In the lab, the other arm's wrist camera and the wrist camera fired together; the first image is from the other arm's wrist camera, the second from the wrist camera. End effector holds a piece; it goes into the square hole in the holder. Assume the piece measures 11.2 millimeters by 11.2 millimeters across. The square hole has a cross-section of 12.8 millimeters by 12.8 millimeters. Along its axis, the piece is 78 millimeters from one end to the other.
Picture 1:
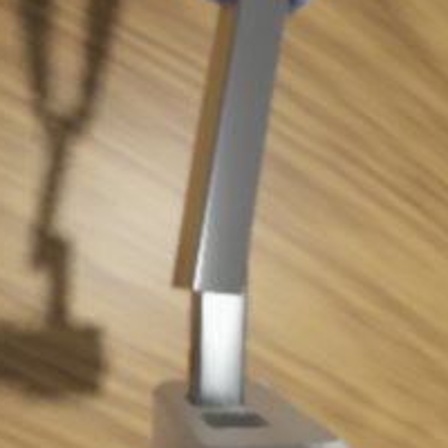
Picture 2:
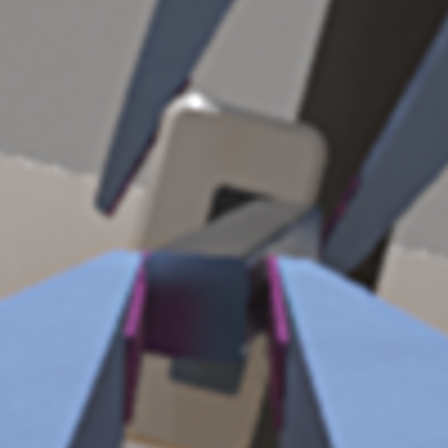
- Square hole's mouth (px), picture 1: (234, 419)
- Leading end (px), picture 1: (205, 291)
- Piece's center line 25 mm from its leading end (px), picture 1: (225, 167)
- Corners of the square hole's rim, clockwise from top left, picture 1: (197, 413), (255, 411), (273, 426), (210, 428)
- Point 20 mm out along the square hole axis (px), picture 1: (237, 322)
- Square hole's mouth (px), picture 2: (241, 224)
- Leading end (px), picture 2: (285, 235)
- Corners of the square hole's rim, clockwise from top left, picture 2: (216, 181), (284, 199), (266, 268), (197, 250)
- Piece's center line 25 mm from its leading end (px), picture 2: (263, 251)
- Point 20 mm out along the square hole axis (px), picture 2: (241, 229)
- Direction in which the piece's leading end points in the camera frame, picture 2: [0.15, -0.02, 0.99]
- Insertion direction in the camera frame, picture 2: [-0.01, 0.03, 1.00]
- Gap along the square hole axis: 26.0 mm
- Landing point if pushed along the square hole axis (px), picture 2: (279, 228)
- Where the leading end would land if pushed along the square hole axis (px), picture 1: (202, 422)

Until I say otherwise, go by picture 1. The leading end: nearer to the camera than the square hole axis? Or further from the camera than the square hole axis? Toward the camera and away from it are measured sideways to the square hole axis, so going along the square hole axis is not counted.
Nearer

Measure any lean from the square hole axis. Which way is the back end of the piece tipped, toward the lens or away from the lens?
Away from the lens

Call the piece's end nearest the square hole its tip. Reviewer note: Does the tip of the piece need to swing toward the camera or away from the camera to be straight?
The tip needs to swing 7° away from the camera.

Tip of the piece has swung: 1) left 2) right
1

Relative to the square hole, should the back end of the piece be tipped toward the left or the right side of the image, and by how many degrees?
Toward the left side, 7 degrees

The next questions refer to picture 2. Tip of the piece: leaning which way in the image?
Right

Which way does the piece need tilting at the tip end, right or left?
Left
